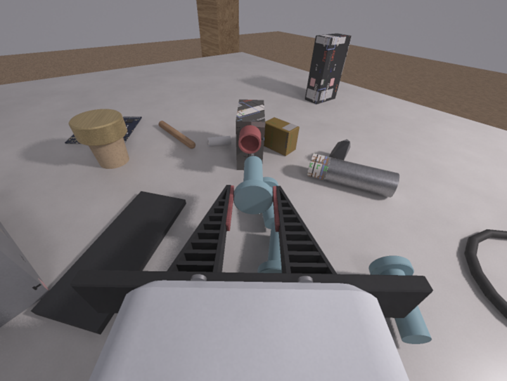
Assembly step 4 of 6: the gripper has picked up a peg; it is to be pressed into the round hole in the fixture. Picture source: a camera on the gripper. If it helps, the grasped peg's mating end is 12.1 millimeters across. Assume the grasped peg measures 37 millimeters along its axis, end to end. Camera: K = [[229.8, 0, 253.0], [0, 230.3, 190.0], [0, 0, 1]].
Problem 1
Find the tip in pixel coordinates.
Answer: (253, 163)
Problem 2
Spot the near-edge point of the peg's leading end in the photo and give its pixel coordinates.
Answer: (253, 156)
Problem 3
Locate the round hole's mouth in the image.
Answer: (249, 143)
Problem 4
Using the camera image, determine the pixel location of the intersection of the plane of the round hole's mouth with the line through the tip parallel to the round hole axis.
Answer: (253, 139)
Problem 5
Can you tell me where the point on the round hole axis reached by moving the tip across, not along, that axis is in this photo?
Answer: (248, 168)
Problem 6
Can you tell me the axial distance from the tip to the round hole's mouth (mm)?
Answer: 33 mm
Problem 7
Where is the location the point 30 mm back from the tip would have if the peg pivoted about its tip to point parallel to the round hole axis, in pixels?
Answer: (252, 193)
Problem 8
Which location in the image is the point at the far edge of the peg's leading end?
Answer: (253, 171)
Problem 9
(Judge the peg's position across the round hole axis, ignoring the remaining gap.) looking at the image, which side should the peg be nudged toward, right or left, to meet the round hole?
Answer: left
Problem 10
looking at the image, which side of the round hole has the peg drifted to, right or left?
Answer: right
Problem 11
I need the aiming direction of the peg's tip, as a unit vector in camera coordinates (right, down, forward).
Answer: [0.00, -0.63, 0.77]
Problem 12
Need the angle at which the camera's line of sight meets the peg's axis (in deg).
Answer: 33°
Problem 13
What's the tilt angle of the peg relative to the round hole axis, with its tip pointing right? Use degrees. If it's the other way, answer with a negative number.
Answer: -1
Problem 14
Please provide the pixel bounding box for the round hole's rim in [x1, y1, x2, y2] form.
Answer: [240, 135, 259, 152]
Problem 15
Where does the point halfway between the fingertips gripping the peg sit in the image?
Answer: (253, 188)
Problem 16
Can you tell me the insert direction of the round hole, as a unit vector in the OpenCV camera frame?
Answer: [0.01, -0.66, 0.75]
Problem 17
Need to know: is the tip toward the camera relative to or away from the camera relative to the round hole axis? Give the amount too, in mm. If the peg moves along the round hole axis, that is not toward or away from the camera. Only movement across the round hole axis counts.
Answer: toward, 4 mm
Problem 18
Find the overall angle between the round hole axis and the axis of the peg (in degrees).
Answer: 2°
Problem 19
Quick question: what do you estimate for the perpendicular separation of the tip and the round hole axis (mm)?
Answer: 5 mm
